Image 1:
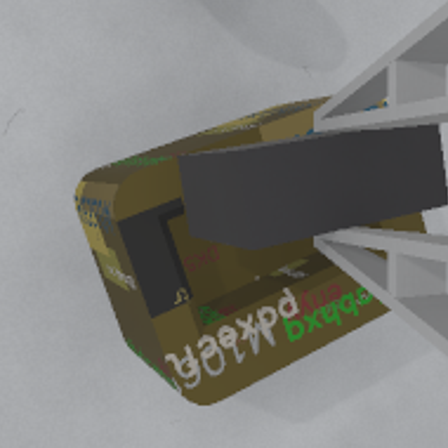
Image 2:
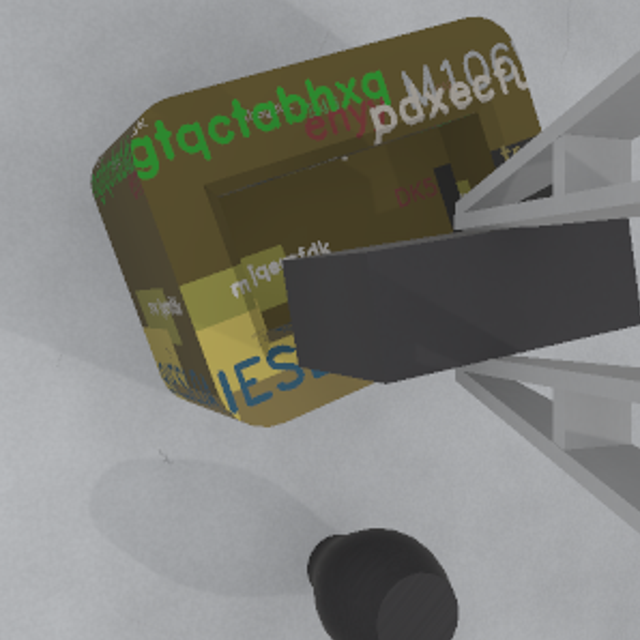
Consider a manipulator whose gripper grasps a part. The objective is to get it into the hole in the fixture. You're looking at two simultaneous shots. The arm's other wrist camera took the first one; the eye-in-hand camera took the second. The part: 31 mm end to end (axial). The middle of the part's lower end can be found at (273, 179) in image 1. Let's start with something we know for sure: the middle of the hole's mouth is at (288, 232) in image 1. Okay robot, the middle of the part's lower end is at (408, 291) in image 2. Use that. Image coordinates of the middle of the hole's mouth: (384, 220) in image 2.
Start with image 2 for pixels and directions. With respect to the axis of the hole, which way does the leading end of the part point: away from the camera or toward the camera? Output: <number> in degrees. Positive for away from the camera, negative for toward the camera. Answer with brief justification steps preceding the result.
If it were straight, the part would be seen about 26° from end-on
It's seen about 27° from end-on
Its tail end leans 27 - 26 = 1° away from the camera, so its leading end points toward the camera
So: -1

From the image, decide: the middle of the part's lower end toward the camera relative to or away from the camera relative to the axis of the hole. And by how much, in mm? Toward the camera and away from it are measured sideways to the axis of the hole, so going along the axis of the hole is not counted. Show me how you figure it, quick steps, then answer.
Image 2: leading end at (408, 291), hole at (384, 220)
Image 1: leading end at (273, 179), hole at (288, 232)
Let g be the gap along the axis, d the offset away from image 2's camera, and s the offset downward in image 2
s ≈ 11.5 mm
In image 2 it looks 1.3 mm out along the axis: 0.43 g + 0.9 d - 0.08 s = 1.3
In image 1 it looks -5.0 mm out along the axis: 0.46 g - 0.84 d - 0.28 s = -5.0
Solving: g = 0.3 mm, d = 2.3 mm
So: 2.3 mm away

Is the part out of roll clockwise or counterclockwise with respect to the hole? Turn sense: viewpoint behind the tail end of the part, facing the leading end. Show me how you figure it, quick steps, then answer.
Across its leading end, its midline runs from (400, 241) to (415, 341)
Matched to the hole, that would run from (392, 243) to (423, 339)
So it's rolled about 10° clockwise
So: Clockwise

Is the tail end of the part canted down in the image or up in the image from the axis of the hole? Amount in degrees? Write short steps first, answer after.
Leading end at (408, 291)
30 mm back along its center line: (512, 291)
If it were straight, that would be at (511, 287)
The difference has a component of 3.5 px down in the image
At about 7.79 px/mm, that's 3.5 / 7.79 = 0.4 mm
Its tail end leans asin(0.4 / 30) = 1° that way, so its leading end points up in the image
So: 1 degree down

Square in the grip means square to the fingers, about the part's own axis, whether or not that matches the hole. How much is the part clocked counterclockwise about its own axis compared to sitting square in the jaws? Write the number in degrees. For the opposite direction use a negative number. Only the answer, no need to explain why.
10

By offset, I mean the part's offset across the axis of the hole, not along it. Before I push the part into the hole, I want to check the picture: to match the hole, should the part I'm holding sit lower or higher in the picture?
higher

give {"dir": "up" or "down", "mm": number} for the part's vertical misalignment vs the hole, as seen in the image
{"dir": "down", "mm": 11.5}

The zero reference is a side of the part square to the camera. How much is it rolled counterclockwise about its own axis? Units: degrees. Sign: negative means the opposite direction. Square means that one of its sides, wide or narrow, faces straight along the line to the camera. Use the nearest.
9
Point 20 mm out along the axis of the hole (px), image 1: (337, 241)
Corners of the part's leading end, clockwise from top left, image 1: (177, 155), (349, 128), (359, 200), (189, 236)
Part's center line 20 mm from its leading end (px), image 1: (320, 179)
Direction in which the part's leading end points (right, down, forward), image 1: [-0.44, 0.00, 0.90]
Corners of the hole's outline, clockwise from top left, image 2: (220, 194), (483, 109), (525, 242), (274, 343)
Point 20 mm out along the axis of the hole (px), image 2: (446, 207)
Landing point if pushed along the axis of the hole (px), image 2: (407, 291)
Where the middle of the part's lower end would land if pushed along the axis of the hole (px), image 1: (273, 179)
